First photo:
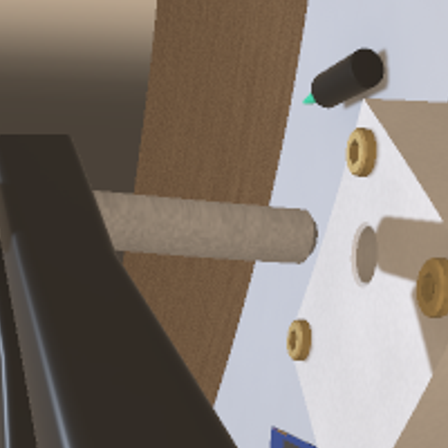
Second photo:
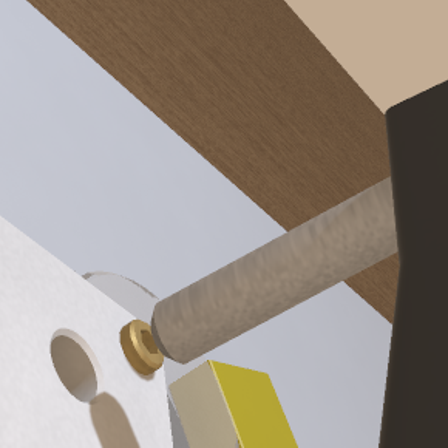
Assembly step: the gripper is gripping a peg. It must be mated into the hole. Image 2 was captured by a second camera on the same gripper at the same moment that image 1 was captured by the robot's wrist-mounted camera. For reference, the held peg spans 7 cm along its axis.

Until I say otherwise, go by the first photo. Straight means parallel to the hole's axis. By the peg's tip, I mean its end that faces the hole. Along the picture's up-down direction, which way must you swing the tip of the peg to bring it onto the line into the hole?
Upward

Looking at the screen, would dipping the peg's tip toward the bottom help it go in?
No

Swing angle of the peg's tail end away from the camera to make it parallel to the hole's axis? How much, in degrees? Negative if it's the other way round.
4

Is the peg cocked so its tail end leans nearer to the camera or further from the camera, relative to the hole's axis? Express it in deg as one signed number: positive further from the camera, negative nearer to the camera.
-4

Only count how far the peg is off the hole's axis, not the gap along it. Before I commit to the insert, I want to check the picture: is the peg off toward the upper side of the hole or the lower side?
It's off toward the upper side in the picture.

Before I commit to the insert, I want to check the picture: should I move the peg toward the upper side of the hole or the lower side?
Move it toward the lower side in the picture.

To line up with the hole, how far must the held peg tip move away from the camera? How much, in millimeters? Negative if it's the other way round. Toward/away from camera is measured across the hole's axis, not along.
2.2
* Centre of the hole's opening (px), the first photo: (363, 254)
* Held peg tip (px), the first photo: (310, 237)
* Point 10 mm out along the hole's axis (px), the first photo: (298, 254)
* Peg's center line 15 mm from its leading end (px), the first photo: (207, 229)
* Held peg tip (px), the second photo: (162, 337)
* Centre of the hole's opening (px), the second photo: (77, 365)
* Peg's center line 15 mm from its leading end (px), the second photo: (278, 275)
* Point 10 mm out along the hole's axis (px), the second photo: (149, 318)
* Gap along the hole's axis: 9.2 mm
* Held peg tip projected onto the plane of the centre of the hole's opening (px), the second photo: (96, 380)
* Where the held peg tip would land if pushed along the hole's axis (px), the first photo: (371, 237)
